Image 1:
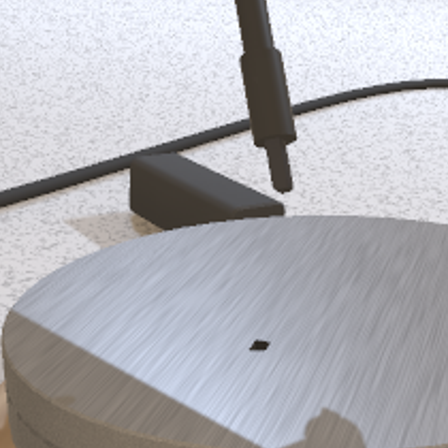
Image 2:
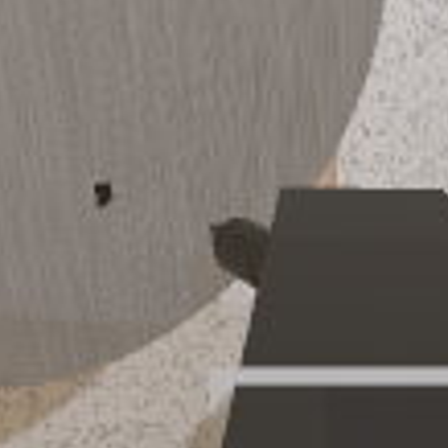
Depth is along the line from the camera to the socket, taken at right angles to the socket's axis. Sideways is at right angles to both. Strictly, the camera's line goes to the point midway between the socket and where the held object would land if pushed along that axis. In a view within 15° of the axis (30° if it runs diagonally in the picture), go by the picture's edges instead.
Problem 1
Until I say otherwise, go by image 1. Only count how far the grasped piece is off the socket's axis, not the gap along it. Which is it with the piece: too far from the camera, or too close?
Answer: Too far from the camera, 3 mm.
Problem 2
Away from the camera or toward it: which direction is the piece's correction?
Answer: Toward the camera.
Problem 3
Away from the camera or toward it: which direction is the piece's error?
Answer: Away from the camera.
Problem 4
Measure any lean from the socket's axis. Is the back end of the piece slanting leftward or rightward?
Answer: It slants leftward.
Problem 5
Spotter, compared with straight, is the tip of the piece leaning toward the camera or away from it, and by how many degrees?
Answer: Toward the camera, 29°
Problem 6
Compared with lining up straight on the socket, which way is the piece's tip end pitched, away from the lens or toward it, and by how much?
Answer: Toward the lens, 29°
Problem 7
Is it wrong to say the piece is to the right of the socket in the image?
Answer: No
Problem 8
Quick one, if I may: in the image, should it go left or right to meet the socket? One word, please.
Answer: left
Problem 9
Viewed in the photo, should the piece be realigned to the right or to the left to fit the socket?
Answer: Left
